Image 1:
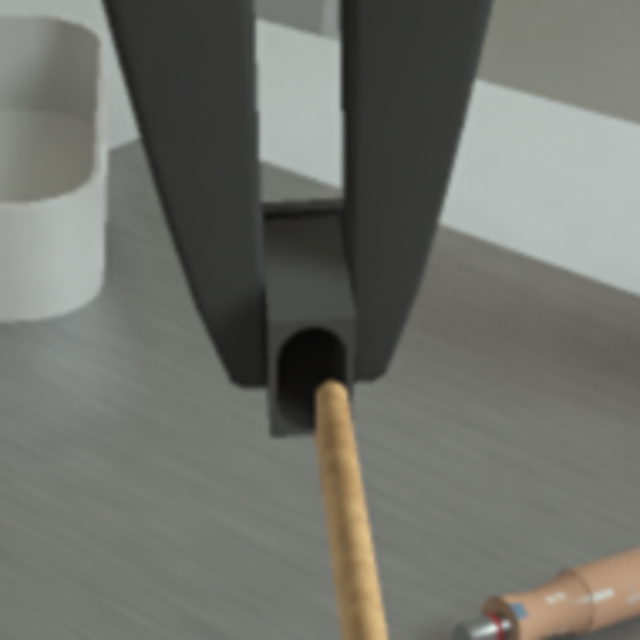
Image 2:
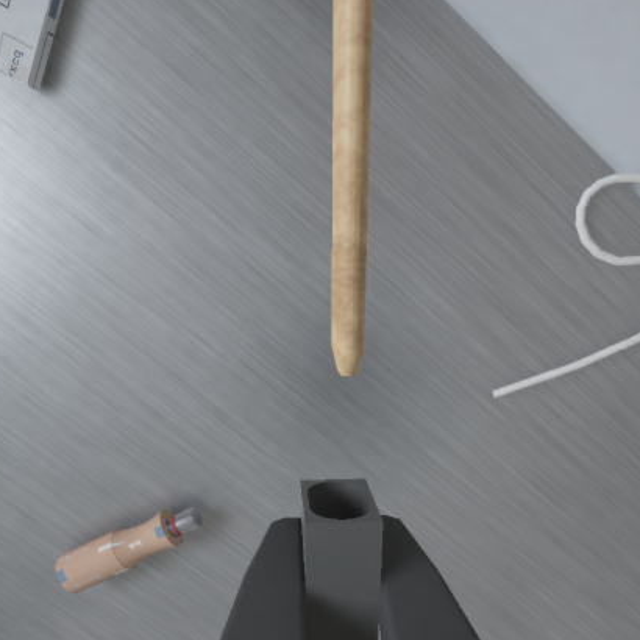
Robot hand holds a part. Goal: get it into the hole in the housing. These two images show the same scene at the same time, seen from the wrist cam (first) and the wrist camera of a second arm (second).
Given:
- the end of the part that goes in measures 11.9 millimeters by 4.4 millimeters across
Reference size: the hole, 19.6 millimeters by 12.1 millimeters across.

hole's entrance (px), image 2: (337, 499)
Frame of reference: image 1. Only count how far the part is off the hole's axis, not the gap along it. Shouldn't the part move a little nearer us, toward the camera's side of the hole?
No
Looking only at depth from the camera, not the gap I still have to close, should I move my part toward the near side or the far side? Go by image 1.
Toward the far side.
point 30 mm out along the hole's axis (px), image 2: (339, 351)
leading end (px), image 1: (328, 404)
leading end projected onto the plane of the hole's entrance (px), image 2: (344, 527)
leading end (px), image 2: (346, 371)
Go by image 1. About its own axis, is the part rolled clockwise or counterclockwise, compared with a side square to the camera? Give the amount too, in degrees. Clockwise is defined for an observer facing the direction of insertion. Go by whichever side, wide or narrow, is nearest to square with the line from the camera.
clockwise, 9°
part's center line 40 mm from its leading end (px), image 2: (351, 94)
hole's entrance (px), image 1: (311, 379)
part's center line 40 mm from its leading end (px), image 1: (354, 575)
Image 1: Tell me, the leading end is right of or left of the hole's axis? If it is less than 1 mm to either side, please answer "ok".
right
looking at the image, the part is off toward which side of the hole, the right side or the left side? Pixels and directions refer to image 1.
the right side
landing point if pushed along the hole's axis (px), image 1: (314, 306)
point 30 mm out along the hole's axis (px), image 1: (325, 484)
